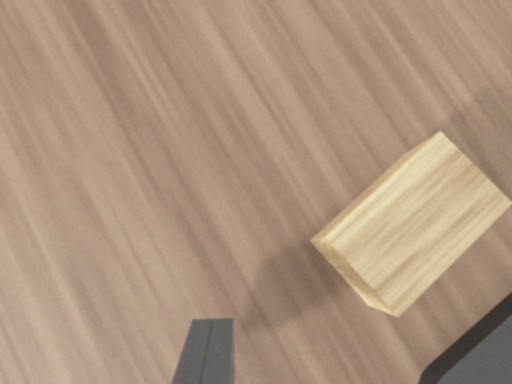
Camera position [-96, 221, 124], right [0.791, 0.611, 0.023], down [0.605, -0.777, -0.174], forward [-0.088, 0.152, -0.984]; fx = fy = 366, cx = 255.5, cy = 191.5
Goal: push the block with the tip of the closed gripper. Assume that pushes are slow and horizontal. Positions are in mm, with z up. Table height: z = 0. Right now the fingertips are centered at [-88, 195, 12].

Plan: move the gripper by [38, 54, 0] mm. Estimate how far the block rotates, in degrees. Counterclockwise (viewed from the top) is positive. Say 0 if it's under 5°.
36
